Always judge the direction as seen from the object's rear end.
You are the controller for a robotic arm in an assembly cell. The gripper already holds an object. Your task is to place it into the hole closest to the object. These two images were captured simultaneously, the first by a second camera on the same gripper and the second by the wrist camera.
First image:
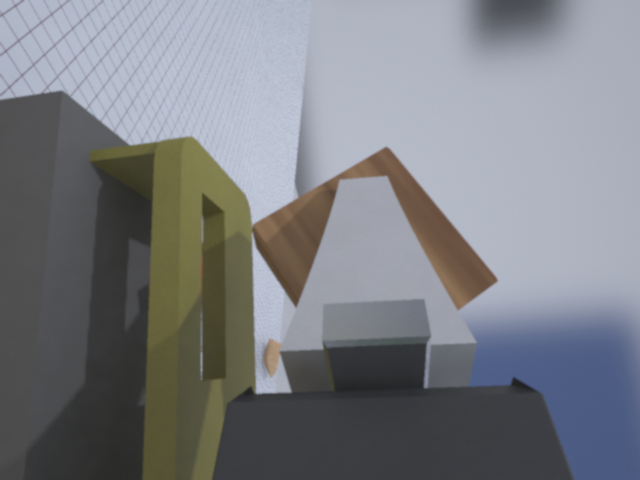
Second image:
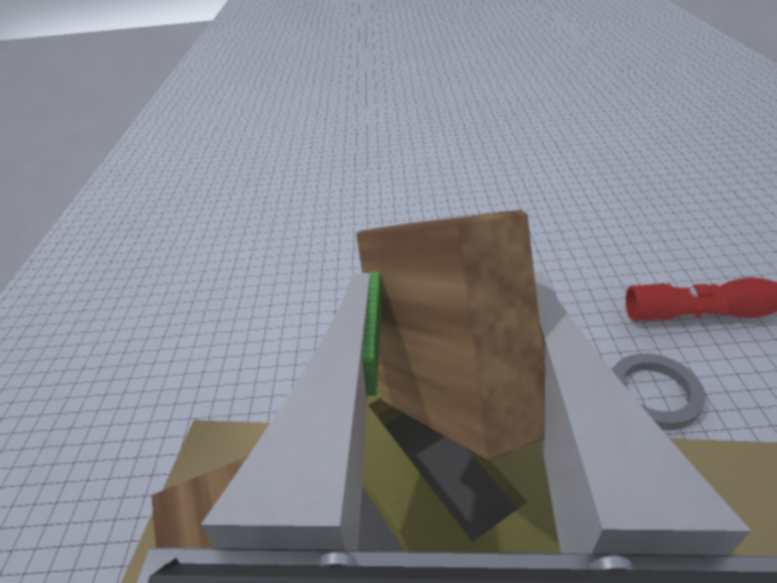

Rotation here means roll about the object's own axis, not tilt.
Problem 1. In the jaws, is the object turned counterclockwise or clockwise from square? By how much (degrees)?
29 degrees counterclockwise
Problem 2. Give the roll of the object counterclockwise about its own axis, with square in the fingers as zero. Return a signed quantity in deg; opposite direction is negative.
+29
